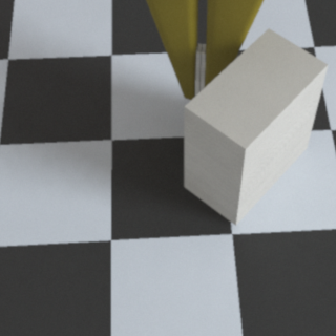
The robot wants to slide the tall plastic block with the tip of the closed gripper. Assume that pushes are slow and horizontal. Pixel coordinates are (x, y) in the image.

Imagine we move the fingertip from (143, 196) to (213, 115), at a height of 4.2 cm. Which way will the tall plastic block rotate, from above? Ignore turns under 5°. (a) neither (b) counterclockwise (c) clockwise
c
